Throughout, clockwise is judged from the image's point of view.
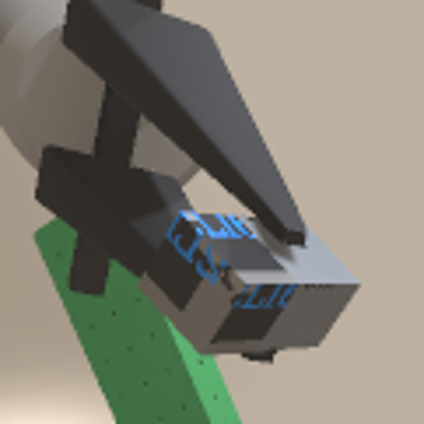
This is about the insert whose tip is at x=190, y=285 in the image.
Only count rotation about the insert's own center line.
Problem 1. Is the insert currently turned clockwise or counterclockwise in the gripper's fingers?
clockwise

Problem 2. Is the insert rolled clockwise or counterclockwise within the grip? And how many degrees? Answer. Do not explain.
18° clockwise
